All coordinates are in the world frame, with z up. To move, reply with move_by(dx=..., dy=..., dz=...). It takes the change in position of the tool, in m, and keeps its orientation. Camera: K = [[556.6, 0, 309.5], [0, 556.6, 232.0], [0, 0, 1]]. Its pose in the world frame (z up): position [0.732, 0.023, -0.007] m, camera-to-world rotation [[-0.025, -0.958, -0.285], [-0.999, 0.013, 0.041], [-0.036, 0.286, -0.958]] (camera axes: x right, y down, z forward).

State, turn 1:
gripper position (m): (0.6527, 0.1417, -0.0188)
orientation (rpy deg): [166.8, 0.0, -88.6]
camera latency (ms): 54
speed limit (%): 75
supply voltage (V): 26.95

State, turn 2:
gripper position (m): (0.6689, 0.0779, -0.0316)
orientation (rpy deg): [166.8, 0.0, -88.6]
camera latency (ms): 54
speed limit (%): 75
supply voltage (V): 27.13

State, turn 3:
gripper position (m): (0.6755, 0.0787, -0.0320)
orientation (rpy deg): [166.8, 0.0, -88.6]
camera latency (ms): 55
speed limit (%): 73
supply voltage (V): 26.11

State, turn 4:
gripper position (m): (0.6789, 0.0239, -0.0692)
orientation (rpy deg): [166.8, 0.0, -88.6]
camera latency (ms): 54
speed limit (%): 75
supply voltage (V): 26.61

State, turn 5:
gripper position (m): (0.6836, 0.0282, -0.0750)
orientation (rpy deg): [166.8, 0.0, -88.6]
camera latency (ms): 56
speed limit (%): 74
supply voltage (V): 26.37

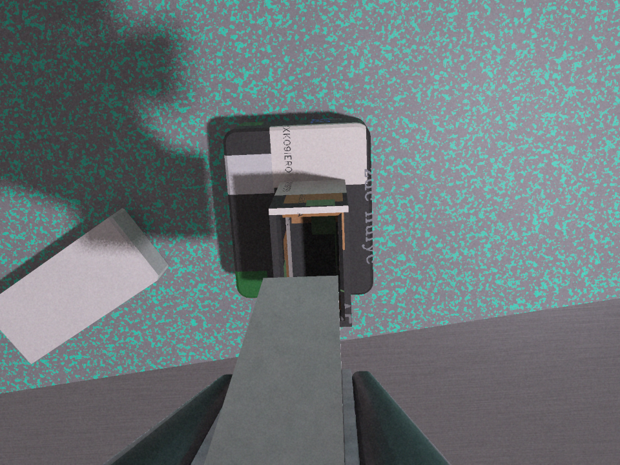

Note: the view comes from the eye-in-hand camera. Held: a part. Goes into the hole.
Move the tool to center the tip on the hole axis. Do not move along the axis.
move_by(dx=-0.0005, dy=0.0000, dz=0.0000)
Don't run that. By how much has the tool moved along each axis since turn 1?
(0.0309, -0.1135, -0.0562)
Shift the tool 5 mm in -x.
move_by(dx=-0.0050, dy=0.0000, dz=0.0000)
